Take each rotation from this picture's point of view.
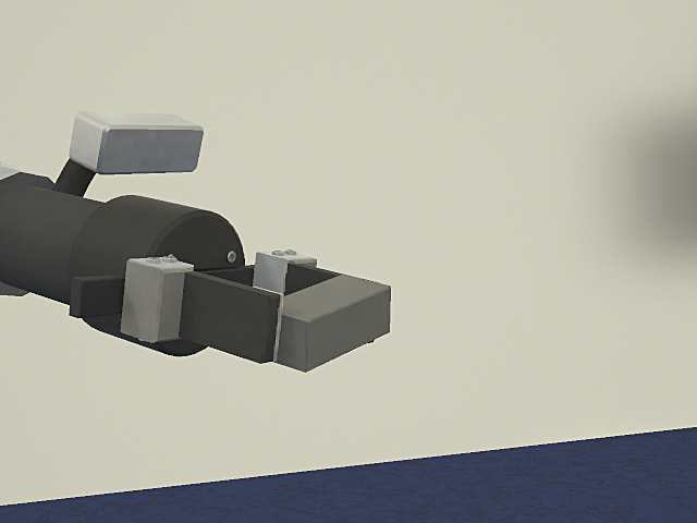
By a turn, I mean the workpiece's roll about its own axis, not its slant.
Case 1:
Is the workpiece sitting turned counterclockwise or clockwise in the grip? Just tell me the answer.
Counterclockwise
